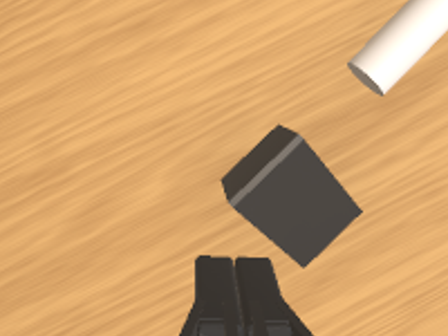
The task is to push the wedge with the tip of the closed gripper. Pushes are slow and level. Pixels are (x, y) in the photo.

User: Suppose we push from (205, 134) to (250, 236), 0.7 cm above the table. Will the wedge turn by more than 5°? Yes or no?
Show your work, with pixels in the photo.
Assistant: In the photo, it goes mostly down.
The center of mass is at (284, 189). Projected to the push's height, it's at (281, 185).
The push's line passes left of the center of mass.
Pushing down, left of the center of mass, turns it counterclockwise.
Answer: Yes
